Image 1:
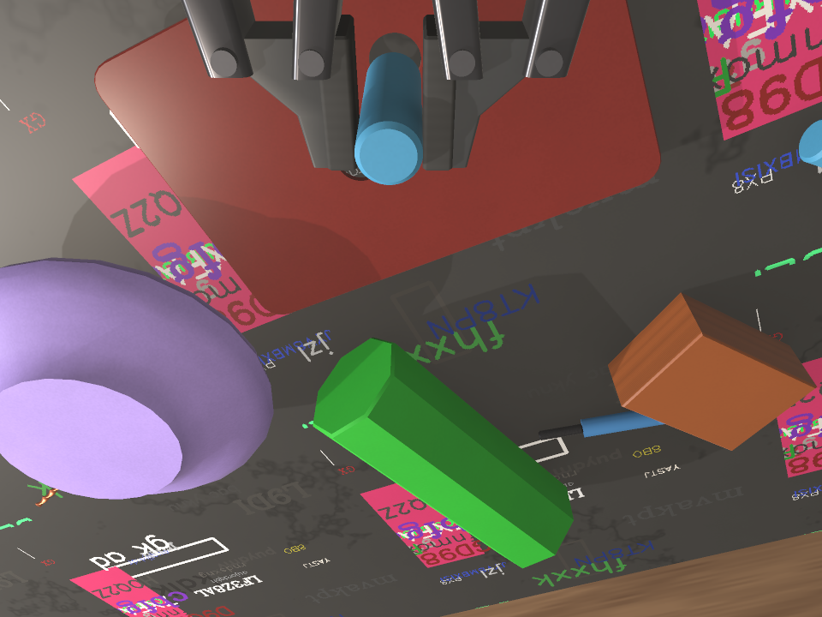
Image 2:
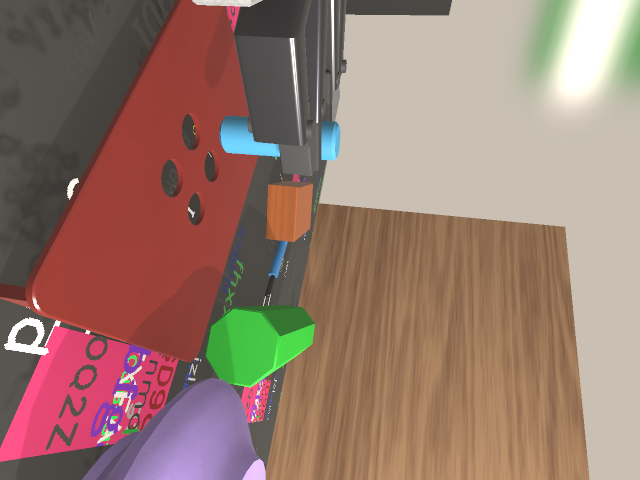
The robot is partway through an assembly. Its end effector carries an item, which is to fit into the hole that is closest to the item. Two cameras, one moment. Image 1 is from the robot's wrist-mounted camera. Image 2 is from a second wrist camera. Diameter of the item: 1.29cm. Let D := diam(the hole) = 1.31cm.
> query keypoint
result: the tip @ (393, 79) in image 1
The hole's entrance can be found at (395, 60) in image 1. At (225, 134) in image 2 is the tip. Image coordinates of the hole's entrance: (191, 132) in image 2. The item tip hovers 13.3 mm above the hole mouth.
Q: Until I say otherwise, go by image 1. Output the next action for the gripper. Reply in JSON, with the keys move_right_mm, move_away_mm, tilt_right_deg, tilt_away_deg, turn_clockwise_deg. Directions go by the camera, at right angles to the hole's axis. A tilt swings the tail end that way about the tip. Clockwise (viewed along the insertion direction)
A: {"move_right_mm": 0.0, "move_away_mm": 0.0, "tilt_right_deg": 0, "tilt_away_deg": 0, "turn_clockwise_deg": 0}
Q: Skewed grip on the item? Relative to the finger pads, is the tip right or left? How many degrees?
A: 0 degrees
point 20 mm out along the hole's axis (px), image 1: (393, 89)
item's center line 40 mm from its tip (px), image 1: (388, 155)
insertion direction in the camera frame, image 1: [0.00, -0.63, 0.77]
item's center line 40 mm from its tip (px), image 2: (336, 141)
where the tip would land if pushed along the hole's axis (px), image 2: (191, 132)
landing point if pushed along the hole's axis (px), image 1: (395, 60)
